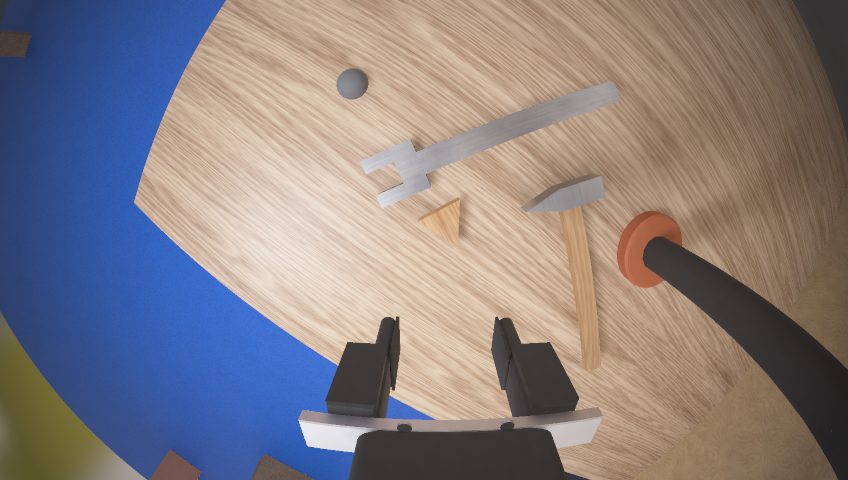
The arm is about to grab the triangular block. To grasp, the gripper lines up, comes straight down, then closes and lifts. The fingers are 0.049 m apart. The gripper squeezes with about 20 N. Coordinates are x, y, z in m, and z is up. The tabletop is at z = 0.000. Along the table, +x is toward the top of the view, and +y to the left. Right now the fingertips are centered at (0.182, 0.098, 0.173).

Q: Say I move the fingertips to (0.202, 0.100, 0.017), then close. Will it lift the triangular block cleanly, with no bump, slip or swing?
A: No.

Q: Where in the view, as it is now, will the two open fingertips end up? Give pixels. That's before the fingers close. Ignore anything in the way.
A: (411, 223) and (463, 223)

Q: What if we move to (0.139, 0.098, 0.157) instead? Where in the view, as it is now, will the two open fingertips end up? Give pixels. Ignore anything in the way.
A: (404, 376) and (481, 377)

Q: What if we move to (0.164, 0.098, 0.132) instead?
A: (406, 323) and (480, 323)

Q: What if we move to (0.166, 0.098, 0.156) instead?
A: (403, 340) and (485, 340)

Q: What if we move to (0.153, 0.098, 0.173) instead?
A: (401, 375) and (487, 375)

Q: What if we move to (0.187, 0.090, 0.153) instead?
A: (417, 307) and (502, 307)

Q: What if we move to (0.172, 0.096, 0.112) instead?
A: (410, 298) and (479, 299)

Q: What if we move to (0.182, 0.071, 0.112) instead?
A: (445, 286) and (515, 286)

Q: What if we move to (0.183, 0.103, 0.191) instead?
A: (386, 353) and (489, 354)
